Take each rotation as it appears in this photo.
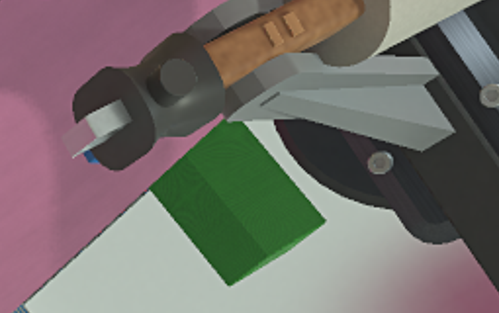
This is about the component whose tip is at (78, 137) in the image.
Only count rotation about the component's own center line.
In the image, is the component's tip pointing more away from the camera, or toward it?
Toward

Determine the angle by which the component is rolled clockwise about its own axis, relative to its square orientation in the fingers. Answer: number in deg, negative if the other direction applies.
5
